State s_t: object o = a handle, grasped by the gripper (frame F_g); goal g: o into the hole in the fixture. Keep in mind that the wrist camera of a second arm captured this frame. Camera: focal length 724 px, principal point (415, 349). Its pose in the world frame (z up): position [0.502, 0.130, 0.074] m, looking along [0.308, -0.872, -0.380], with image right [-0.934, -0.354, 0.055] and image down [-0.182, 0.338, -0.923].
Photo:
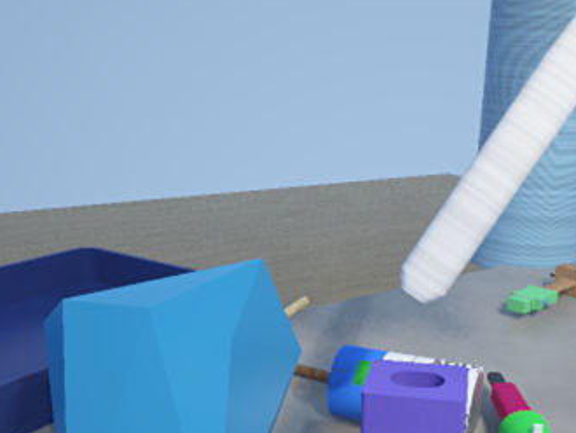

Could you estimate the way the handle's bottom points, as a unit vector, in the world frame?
[0.42, 0.36, -0.83]
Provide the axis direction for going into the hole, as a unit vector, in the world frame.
[0.00, 0.00, -1.00]
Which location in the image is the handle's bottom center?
(413, 295)
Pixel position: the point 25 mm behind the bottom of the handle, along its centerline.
(474, 206)
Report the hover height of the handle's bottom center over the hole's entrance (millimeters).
21.7
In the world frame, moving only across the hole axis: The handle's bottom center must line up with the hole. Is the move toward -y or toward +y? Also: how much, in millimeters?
1.1 mm -y
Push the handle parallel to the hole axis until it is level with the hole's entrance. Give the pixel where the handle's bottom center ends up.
(408, 379)
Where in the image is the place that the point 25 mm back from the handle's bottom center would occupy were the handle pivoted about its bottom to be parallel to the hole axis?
(419, 188)
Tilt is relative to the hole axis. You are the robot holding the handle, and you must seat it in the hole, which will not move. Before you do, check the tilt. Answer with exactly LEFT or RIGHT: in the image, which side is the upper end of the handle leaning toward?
RIGHT
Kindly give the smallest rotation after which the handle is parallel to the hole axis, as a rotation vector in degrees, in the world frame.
[-22, 25, 0]
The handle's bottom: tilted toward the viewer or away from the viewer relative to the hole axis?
toward
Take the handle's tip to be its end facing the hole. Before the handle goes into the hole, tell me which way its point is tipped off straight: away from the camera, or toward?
Toward
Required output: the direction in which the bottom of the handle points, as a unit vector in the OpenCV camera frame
[-0.57, 0.81, 0.13]
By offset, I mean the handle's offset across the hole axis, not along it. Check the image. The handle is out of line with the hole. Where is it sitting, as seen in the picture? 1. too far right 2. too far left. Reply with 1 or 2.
2
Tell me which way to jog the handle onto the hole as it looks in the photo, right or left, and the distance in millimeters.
Right, 2.2 millimeters
